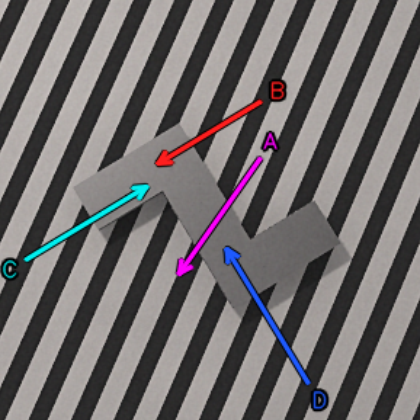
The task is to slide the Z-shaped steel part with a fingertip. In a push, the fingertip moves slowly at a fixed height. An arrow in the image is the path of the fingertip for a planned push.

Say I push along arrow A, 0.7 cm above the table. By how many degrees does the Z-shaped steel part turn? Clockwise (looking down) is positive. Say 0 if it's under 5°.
36

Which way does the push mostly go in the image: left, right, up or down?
down

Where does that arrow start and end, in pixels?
From (259, 158) to (179, 273)
